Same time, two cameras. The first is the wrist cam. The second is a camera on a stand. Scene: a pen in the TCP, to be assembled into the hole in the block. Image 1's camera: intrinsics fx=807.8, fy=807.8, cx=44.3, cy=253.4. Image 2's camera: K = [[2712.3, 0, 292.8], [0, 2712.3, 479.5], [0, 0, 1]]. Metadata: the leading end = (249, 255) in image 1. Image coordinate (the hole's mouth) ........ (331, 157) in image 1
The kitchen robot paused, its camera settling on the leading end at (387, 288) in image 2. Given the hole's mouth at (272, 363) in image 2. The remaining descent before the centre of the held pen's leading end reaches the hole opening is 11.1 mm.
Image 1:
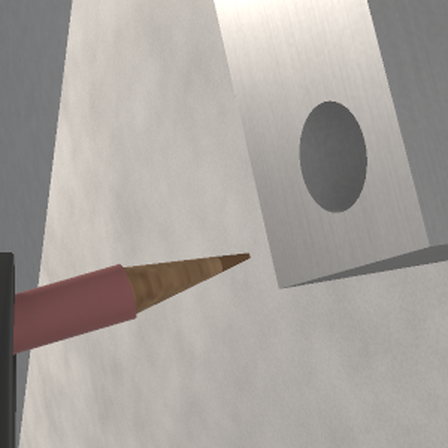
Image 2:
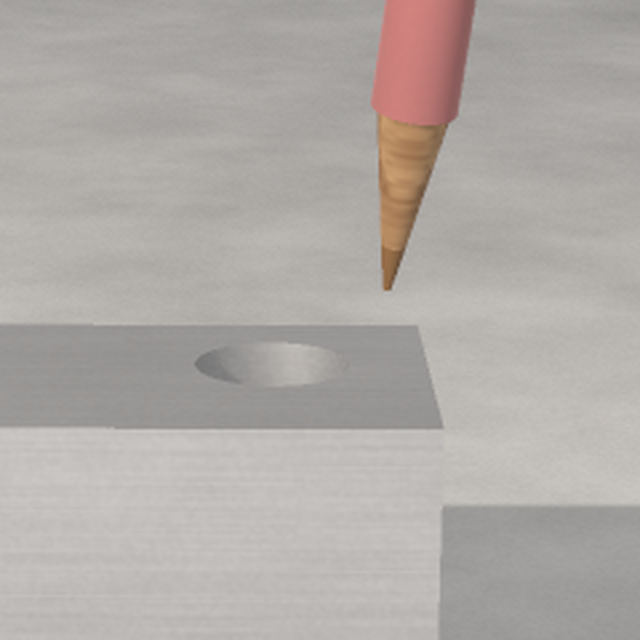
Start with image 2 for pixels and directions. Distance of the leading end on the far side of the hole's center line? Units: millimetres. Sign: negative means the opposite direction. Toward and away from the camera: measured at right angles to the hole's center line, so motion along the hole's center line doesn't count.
-10
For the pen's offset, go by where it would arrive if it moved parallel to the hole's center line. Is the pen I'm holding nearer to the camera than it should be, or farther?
It's nearer than it should be.
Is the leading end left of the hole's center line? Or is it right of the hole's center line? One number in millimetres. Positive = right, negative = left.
12
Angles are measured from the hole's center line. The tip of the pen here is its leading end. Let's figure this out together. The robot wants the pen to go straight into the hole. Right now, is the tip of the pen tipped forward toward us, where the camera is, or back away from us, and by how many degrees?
Back away from us, 11 degrees.
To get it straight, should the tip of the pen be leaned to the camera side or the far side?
Lean it 11° to the camera side.
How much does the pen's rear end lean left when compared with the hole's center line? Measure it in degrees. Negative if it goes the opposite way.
-7
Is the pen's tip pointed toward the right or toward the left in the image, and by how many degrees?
Toward the left, 7°
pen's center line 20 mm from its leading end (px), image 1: (128, 291)
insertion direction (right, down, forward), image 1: [0.96, -0.14, 0.25]
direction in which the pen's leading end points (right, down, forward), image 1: [0.96, -0.27, 0.08]
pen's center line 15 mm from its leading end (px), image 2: (407, 155)
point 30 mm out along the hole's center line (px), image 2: (274, 88)
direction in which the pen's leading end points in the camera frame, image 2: [-0.12, 0.87, 0.49]
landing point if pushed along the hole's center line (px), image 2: (384, 391)
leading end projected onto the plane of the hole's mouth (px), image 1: (311, 245)
